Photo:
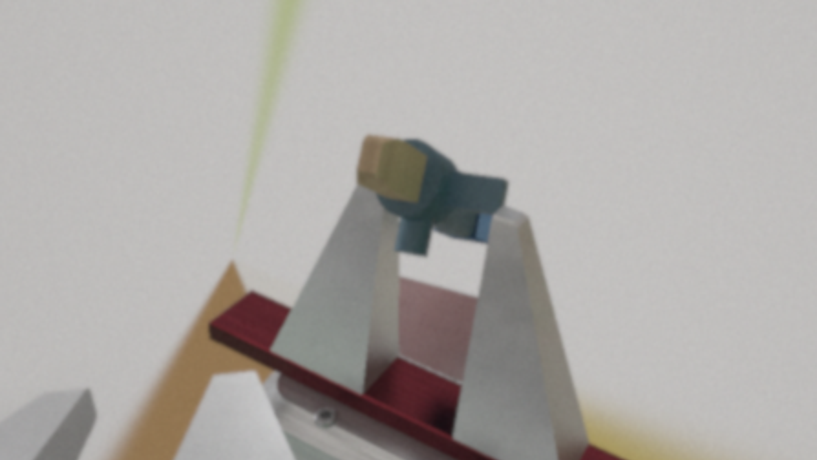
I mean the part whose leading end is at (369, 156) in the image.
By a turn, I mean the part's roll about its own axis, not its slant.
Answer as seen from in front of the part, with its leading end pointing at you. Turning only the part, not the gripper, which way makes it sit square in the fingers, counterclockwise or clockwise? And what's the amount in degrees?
Clockwise, 11 degrees

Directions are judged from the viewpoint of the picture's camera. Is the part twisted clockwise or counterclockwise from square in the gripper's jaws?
Counterclockwise

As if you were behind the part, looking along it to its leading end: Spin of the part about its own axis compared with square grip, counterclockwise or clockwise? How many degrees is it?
Clockwise, 11 degrees

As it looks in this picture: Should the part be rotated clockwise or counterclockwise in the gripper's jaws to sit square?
Clockwise
